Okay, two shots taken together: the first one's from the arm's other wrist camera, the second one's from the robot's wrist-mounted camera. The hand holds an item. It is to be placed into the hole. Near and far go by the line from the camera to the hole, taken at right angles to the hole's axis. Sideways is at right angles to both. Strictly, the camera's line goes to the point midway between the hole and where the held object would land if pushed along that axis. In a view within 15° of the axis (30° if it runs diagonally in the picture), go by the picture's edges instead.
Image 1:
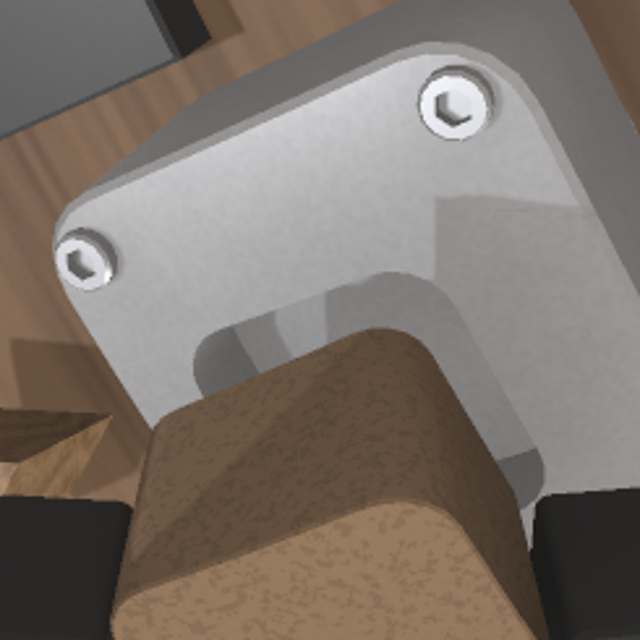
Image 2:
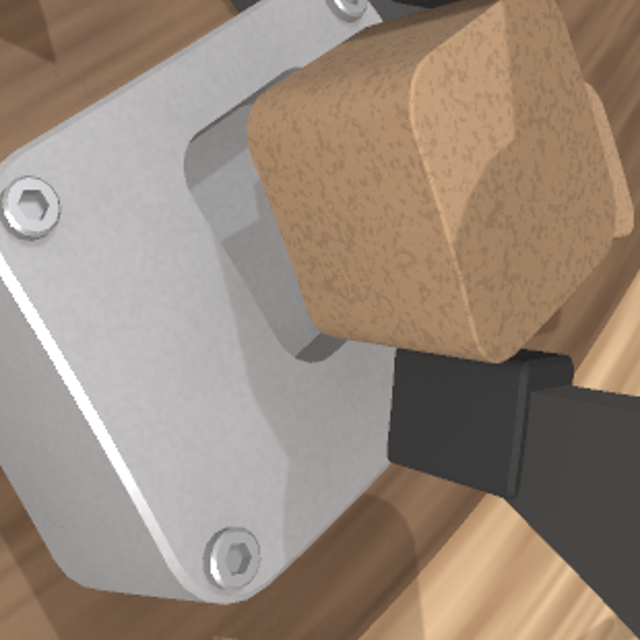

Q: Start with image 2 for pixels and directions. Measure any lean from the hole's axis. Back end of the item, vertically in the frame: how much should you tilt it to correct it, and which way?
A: 16.5°, up
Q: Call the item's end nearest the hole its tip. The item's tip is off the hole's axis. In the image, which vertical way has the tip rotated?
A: Up
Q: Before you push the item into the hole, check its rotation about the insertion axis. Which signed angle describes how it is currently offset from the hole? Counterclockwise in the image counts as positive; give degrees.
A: -2.1°
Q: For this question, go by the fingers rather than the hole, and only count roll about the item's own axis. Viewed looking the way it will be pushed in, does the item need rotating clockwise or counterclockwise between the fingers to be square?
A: clockwise
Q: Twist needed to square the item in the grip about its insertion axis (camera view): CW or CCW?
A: CW
